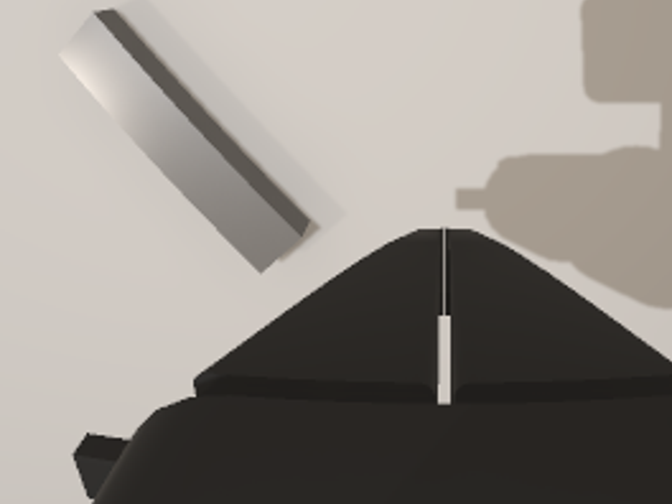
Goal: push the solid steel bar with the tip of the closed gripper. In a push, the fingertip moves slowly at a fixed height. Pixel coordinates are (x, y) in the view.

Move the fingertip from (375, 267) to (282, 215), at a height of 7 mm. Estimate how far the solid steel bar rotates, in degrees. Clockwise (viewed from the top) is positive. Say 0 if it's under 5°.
0
